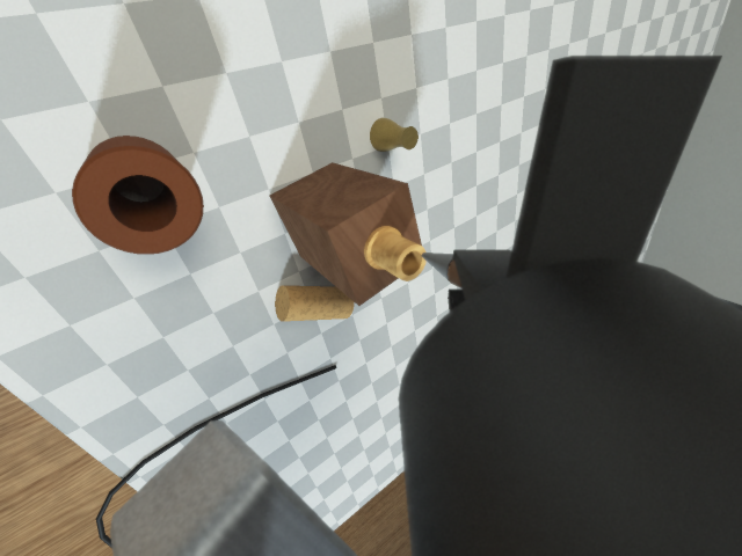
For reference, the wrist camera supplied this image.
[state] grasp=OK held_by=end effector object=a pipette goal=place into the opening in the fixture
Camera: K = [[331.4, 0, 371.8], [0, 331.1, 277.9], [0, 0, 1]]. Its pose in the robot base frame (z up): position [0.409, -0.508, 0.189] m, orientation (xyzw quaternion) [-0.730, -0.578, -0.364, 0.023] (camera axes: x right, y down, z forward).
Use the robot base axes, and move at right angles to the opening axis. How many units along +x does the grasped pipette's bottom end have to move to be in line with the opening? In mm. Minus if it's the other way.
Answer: +6
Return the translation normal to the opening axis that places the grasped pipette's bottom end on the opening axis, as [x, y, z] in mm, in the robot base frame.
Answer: [6.3, -0.4, 0.0]
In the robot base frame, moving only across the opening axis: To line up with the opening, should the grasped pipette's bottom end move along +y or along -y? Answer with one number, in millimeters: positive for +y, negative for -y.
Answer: 0
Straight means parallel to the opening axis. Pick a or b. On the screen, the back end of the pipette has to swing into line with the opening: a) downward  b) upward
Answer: a
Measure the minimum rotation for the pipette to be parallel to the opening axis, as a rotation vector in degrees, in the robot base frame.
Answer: [0, 4, 0]
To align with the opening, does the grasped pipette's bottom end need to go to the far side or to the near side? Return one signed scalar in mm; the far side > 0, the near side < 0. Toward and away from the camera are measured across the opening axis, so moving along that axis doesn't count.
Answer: +4
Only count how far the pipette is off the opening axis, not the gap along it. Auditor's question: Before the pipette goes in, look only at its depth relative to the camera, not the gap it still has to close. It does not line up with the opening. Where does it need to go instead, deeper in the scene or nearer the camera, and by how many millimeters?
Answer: Deeper in the scene, 4 mm
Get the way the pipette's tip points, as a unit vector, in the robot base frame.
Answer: [0.06, 0.00, -1.00]
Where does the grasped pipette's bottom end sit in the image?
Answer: [423, 254]
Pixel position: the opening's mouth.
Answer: [411, 263]
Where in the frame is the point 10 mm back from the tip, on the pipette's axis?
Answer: [441, 262]
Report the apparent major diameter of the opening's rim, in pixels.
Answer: 27
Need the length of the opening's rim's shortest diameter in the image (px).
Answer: 18
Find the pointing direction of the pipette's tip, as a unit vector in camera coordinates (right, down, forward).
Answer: [-0.55, -0.33, 0.77]
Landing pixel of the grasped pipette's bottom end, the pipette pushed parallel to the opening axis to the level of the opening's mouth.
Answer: [412, 249]
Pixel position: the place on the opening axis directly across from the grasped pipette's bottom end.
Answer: [422, 269]
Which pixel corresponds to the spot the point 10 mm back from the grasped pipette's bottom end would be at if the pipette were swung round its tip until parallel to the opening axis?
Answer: [441, 263]
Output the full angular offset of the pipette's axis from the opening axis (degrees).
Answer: 4
